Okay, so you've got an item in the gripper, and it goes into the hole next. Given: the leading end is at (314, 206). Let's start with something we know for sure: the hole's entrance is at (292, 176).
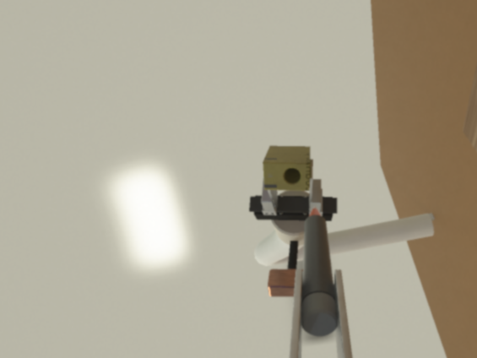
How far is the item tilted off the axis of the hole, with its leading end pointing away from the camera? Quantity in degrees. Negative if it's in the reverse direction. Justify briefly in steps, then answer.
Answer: Leading end at (314, 206)
50 mm back along its center line: (316, 240)
If it were straight, that would be at (315, 245)
The difference has a component of 5.2 px closer to the camera
At about 1.35 px/mm, that's 5.2 / 1.35 = 3.9 mm
Its back end leans asin(3.9 / 50) = 4° that way, so its leading end points farther from the camera
Answer: 4
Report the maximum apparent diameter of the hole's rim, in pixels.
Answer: 17 px
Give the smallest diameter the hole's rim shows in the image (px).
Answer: 16 px
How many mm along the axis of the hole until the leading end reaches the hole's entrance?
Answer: 63.6 mm
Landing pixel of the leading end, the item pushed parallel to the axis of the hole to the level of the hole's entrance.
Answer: (314, 175)
